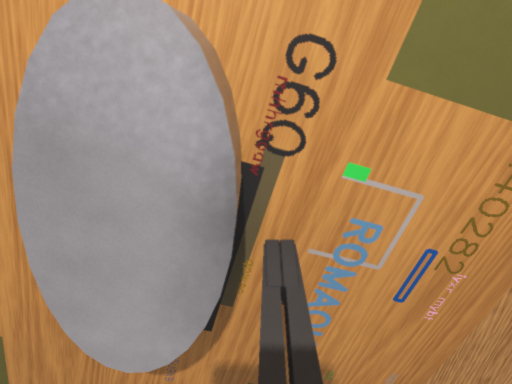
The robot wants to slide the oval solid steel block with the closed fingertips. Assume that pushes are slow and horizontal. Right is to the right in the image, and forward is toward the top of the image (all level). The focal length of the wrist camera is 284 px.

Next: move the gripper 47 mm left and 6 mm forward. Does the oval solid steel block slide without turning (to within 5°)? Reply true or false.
true

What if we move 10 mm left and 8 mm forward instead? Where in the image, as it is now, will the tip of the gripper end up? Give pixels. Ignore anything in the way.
[255, 234]

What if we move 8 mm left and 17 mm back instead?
[260, 279]

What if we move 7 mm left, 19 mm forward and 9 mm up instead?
[264, 223]
